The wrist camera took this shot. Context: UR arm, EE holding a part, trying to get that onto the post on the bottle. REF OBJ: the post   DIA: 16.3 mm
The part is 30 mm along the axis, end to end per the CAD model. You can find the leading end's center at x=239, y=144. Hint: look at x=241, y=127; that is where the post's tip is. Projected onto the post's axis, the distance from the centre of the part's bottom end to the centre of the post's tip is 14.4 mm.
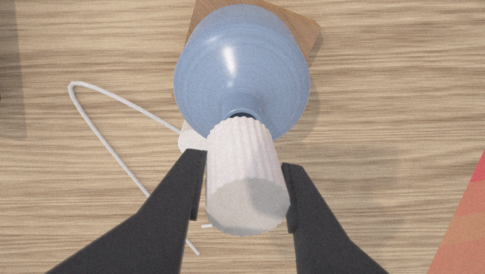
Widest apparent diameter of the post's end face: 41 px
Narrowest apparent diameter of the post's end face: 35 px
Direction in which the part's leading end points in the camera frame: [-0.10, -0.57, 0.82]
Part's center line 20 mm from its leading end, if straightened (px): x=238, y=182
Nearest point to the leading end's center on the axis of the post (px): x=241, y=147
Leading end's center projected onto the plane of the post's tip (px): x=239, y=124
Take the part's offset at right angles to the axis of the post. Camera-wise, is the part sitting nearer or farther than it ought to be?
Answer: nearer
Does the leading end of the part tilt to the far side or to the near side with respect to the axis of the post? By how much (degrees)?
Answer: 2° to the near side
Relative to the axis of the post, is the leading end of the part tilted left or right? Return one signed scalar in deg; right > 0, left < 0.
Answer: -5
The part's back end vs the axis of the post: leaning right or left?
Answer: Right
